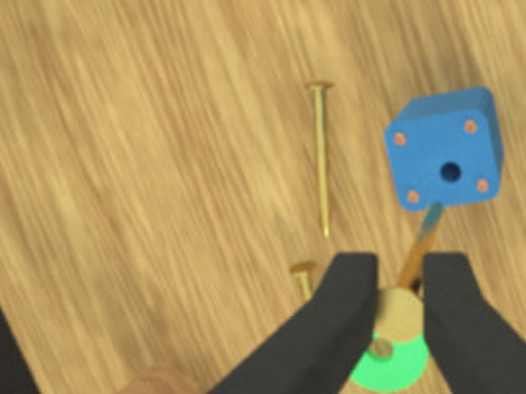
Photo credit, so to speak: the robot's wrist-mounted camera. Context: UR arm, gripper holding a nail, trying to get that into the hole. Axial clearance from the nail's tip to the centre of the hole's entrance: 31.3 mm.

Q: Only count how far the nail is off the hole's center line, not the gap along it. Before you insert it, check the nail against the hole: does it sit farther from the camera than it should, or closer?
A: Closer
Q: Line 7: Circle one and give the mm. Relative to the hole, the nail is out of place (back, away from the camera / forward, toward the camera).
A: Forward, toward the camera, 0.8 mm
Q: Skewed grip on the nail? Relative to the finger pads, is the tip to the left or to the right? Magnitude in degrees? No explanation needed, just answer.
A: right, 9 degrees
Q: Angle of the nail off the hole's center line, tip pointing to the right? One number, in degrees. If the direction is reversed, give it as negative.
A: 0
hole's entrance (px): (450,172)
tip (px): (439,202)
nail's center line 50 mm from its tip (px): (409,281)
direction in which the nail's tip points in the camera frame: [0.16, -0.25, 0.96]
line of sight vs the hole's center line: 19 degrees
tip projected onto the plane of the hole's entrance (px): (451,170)
